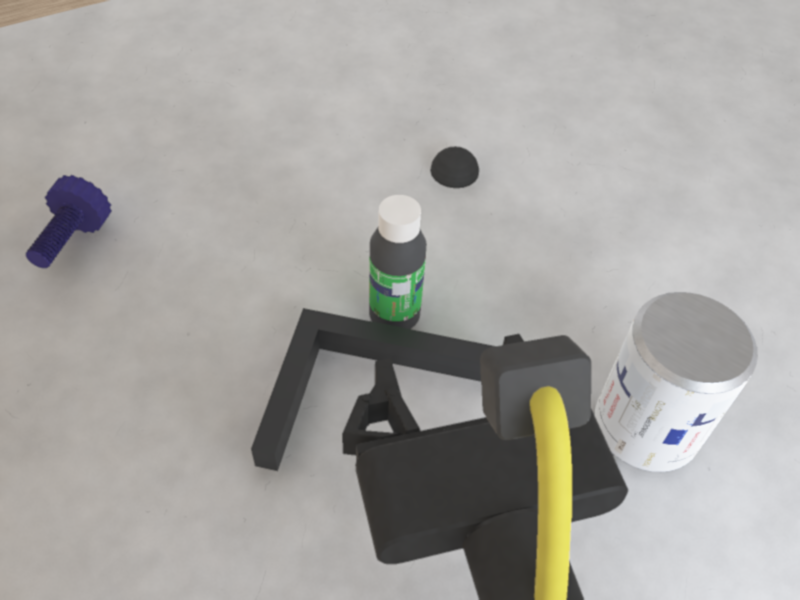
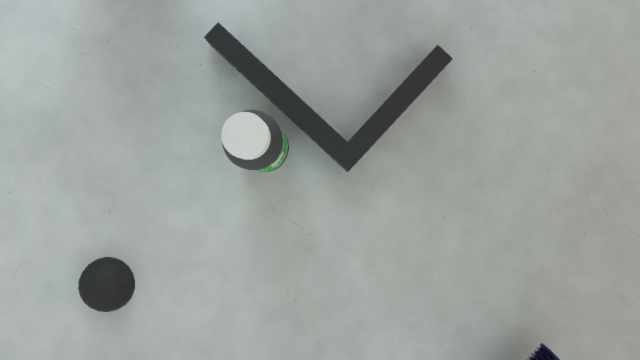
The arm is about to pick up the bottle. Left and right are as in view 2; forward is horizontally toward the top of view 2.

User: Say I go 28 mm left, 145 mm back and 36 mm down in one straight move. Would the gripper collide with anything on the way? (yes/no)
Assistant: yes
